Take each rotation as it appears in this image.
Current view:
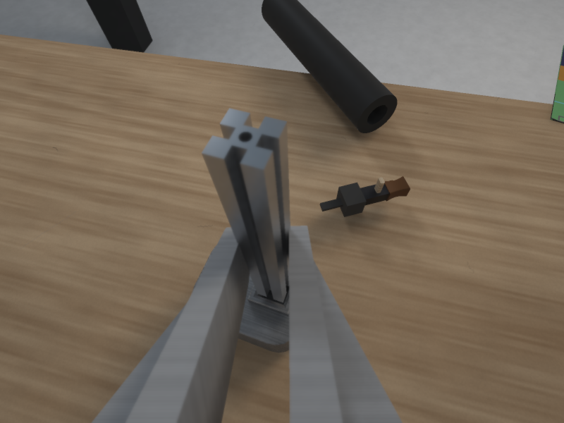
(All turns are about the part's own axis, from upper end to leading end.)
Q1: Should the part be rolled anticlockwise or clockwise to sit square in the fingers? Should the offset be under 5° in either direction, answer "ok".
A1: Anticlockwise
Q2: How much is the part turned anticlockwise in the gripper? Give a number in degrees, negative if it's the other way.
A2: -20
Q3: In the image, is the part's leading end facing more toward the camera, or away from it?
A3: Away
